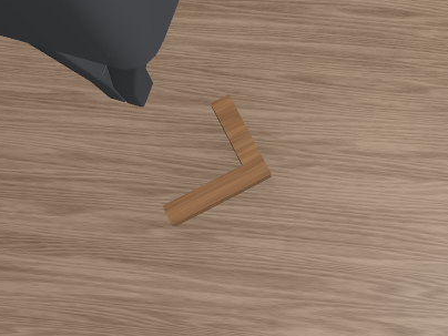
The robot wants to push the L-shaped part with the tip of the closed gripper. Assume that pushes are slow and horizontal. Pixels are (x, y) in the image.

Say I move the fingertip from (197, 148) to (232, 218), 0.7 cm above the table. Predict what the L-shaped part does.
It slides, and turns counterclockwise by about 25° (seen from above).
